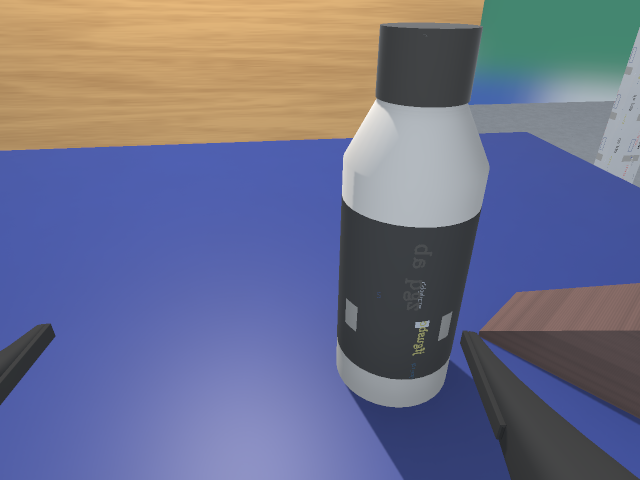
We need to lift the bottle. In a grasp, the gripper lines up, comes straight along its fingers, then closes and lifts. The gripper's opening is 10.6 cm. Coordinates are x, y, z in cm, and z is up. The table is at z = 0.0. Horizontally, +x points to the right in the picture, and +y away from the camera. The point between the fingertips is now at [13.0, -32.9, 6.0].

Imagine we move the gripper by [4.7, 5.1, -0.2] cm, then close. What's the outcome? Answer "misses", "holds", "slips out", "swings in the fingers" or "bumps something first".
holds
